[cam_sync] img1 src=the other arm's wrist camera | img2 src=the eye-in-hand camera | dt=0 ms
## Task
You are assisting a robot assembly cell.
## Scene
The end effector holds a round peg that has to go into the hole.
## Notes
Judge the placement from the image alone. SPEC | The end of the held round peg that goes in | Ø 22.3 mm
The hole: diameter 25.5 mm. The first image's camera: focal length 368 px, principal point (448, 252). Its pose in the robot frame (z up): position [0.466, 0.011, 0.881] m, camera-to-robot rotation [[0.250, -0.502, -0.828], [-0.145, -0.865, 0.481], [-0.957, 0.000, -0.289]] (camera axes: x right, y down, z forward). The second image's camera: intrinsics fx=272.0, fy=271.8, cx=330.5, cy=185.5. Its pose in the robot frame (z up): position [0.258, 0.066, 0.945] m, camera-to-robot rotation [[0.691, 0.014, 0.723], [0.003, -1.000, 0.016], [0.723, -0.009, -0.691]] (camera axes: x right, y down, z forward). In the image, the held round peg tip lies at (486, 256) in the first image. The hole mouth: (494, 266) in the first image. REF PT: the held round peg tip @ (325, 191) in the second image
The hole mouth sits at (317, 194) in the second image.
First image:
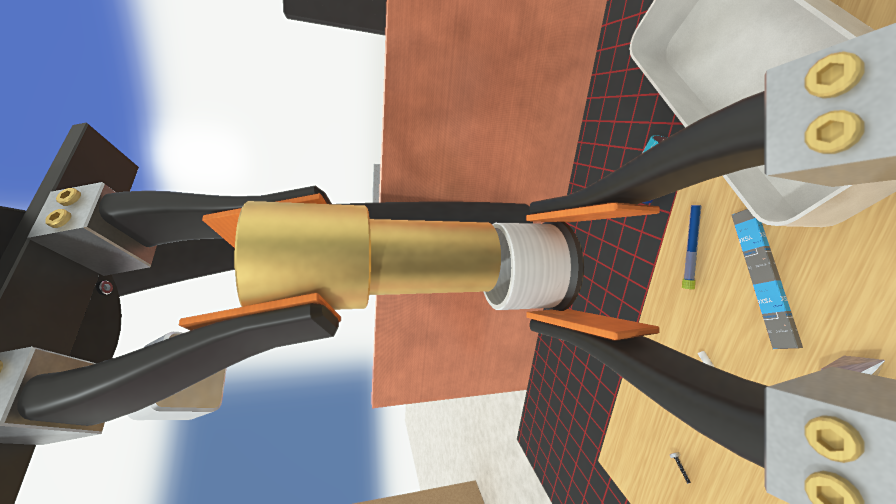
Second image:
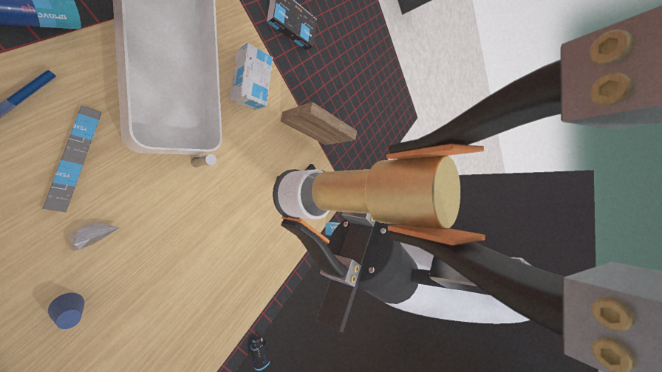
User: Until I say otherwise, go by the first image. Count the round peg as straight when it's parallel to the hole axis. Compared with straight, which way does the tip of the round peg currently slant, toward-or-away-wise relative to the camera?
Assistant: Away from the camera
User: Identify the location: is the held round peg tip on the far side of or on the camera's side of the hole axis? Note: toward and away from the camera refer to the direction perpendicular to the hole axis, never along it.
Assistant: camera's side
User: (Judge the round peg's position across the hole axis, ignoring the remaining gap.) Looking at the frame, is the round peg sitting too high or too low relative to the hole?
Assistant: Too high
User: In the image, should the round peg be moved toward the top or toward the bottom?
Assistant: Bottom
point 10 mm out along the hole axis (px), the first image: (465, 266)
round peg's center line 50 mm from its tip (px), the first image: (323, 257)
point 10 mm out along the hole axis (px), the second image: (329, 194)
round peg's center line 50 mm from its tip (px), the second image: (405, 191)
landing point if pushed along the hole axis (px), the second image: (321, 191)
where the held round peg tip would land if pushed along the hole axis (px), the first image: (496, 256)
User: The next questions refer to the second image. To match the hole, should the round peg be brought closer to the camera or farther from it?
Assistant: Closer
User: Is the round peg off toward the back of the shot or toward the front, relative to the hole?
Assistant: Toward the back
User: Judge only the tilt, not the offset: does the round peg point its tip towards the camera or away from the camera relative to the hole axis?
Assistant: towards
